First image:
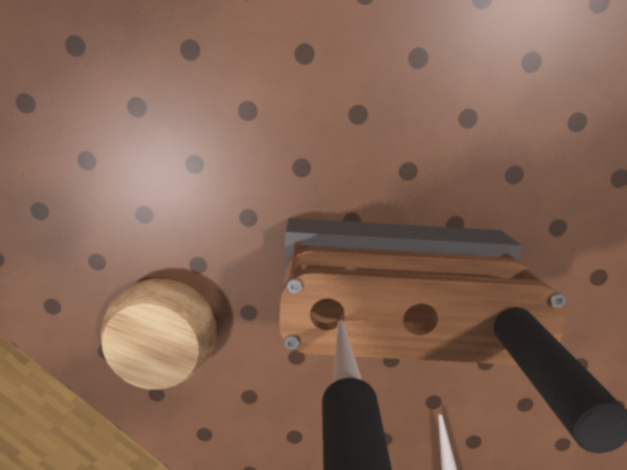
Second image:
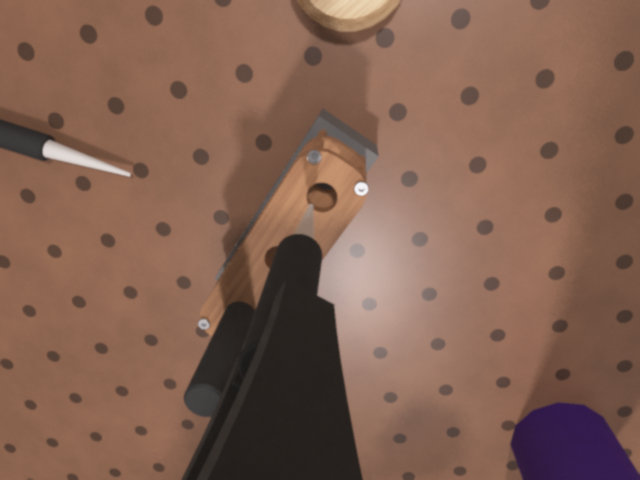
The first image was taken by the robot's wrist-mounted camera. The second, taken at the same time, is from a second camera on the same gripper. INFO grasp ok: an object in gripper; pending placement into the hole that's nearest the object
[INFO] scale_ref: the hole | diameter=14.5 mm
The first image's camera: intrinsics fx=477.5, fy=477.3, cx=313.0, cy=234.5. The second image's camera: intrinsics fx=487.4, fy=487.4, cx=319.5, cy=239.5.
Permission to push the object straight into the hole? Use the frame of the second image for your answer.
Not yet. Shift the object 3.9 mm right and 4.4 mm closer to the camera. Then slide it straight in.
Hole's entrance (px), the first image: [327, 314]
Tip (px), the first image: [340, 322]
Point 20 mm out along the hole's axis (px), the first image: [329, 338]
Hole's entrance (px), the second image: [321, 197]
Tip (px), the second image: [311, 206]
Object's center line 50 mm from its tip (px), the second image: [300, 251]
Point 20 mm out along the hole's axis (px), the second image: [318, 212]
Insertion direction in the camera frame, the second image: [0.08, -0.39, 0.92]
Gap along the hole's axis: 2.4 mm
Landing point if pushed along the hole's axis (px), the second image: [311, 204]
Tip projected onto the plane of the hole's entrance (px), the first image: [340, 320]
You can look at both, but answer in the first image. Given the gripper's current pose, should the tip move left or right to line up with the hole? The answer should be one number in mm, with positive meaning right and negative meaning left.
-5.0
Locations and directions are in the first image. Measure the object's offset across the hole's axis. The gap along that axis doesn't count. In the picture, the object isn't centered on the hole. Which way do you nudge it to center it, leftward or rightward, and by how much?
Leftward, 5.0 mm
